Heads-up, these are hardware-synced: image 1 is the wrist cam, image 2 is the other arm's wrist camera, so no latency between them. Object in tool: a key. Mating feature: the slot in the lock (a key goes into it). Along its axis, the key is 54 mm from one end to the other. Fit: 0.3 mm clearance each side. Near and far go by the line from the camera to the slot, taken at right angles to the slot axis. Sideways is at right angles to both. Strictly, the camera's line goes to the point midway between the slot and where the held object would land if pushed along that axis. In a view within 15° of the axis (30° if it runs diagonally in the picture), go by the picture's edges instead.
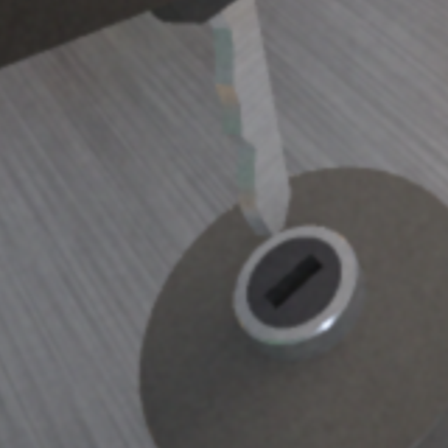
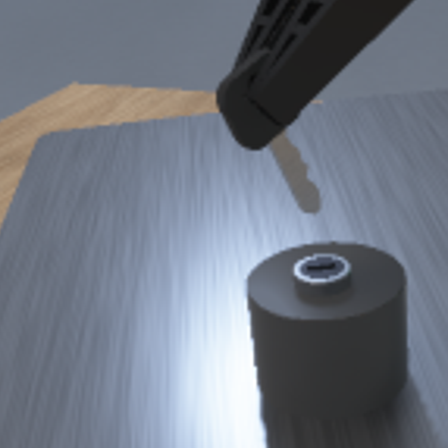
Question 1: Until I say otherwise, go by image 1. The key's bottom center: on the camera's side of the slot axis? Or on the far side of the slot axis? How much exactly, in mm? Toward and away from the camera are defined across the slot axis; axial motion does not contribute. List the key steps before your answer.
Image 1: bottom at (270, 230), slot at (294, 280)
Image 2: bottom at (315, 210), slot at (321, 267)
Let g be the gap along the axis, d the offset away from image 1's camera, and s the offset to the right in image 1
s ≈ 0.8 mm
In image 1 it looks 6.6 mm out along the axis: 0.6 g + 0.8 d = 6.6
In image 2 it looks 17.2 mm out along the axis: 0.88 g - 0.47 d + 0.01 s = 17.2
Solving: g = 17.1 mm, d = -4.6 mm
=> 4.6 mm to the camera's side

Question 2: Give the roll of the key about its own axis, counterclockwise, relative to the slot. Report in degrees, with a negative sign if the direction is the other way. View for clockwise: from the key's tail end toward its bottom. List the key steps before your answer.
Across its bottom, its midline runs from (261, 229) to (279, 231)
Matched to the slot, that would run from (265, 226) to (275, 234)
So it's rolled about 31° counterclockwise
=> 31

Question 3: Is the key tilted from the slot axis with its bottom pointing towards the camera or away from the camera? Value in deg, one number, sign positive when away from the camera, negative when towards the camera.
-16

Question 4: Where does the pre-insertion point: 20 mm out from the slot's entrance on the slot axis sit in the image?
(242, 196)

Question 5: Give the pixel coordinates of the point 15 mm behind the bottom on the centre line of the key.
(249, 122)

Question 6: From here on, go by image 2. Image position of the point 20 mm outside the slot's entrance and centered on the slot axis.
(317, 207)

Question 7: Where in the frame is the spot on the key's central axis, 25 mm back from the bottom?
(284, 147)

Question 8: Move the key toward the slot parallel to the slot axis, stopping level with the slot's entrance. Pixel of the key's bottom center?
(319, 260)

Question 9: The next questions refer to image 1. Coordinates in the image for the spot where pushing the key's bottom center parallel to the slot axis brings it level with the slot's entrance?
(313, 301)

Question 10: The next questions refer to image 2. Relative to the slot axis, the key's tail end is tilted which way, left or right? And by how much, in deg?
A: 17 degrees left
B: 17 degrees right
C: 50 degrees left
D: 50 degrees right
A

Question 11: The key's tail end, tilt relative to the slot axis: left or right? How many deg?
17 degrees left
